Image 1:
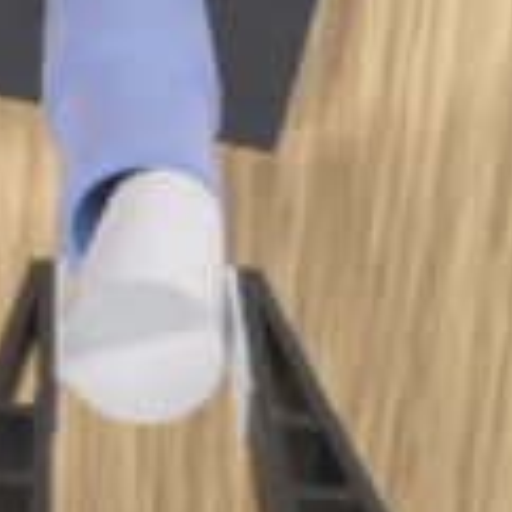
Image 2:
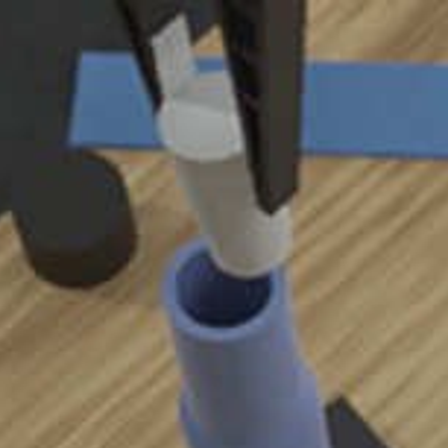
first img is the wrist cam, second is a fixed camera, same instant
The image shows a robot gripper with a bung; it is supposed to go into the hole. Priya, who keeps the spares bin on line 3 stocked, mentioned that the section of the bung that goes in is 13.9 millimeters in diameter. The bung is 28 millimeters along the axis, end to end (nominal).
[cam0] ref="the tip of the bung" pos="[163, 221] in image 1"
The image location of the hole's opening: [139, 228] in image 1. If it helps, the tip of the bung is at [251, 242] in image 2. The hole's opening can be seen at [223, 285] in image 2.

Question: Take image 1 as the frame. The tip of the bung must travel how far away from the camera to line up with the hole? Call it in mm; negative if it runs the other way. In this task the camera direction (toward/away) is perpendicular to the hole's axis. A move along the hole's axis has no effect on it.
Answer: 4.4
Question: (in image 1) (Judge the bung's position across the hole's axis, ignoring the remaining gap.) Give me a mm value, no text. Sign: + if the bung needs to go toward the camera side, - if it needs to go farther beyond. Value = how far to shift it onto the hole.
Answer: -4.4
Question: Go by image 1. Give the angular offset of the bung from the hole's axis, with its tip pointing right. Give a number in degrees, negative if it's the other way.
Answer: 6
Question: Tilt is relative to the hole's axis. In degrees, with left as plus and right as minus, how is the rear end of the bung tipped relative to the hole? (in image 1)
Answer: +6°
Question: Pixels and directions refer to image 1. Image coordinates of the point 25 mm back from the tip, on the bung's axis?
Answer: [144, 333]
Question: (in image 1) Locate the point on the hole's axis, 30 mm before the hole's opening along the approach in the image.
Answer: [147, 363]
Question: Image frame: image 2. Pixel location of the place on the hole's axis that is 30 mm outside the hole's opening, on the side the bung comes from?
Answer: [199, 169]
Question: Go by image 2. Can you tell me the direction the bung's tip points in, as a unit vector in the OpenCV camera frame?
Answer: [0.13, 0.46, 0.88]
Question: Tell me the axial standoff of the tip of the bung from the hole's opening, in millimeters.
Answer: 8.1 mm
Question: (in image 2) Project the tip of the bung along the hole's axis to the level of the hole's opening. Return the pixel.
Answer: [257, 272]
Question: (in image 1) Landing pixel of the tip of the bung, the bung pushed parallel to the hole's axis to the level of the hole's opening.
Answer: [160, 189]
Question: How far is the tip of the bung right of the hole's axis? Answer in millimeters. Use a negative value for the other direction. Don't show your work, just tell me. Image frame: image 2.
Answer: 5.0
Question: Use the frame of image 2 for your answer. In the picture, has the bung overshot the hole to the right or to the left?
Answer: It has overshot to the right.
